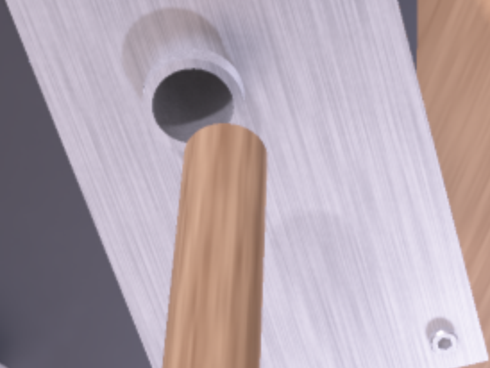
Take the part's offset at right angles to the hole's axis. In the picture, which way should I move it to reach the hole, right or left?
left
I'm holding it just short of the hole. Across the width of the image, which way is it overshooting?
To the right.
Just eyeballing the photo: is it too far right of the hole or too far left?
It's too far right.
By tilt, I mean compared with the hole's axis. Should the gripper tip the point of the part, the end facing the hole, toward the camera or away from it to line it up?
Away from it
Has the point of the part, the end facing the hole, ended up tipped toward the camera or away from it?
Toward the camera
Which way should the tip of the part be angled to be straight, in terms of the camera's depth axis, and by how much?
Away from the camera, 11.3°
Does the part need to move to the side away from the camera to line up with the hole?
No
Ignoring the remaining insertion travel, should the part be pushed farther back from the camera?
No.
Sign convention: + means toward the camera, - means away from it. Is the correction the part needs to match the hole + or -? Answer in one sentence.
The correction is +.
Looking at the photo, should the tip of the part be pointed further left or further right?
It should be pointed further left.
